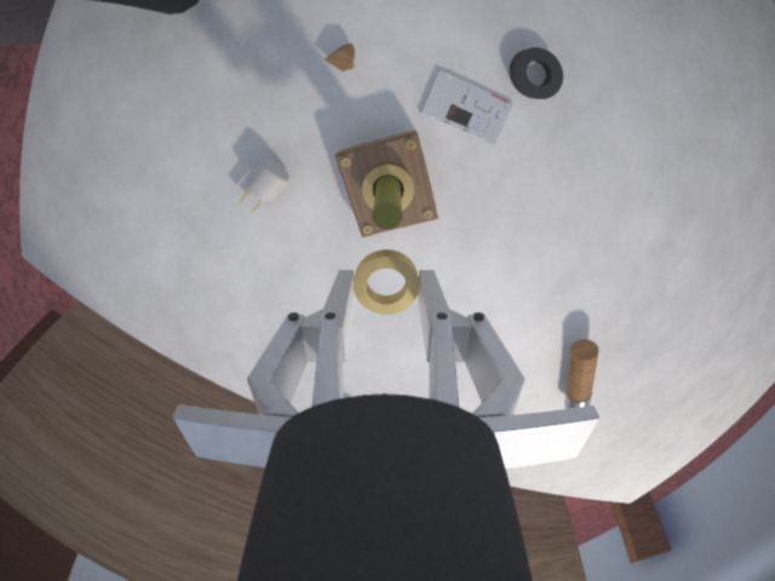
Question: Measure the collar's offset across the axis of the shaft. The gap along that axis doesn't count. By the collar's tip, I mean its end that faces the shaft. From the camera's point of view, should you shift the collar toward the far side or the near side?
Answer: The near side
